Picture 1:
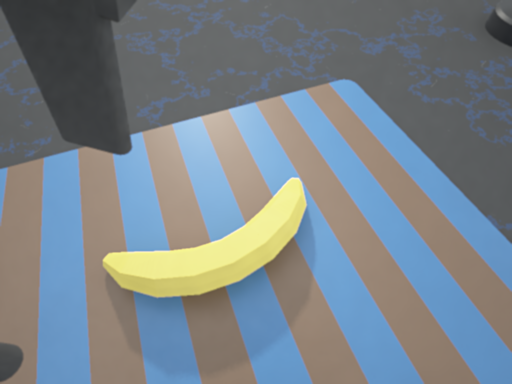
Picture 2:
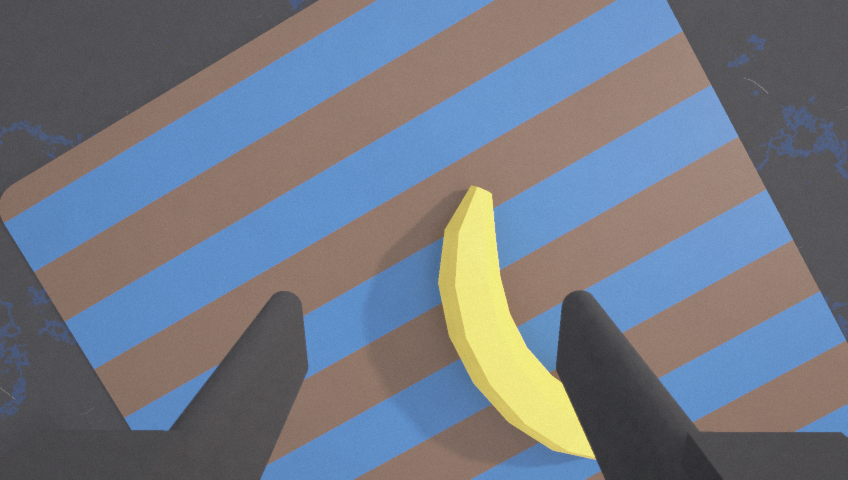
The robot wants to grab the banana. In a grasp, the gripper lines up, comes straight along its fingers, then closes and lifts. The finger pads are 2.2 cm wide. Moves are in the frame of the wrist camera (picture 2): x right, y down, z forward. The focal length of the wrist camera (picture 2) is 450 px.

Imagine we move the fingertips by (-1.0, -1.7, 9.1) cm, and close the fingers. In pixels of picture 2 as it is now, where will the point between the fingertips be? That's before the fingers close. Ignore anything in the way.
(405, 248)

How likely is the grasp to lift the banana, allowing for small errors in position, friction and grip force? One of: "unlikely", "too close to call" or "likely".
unlikely
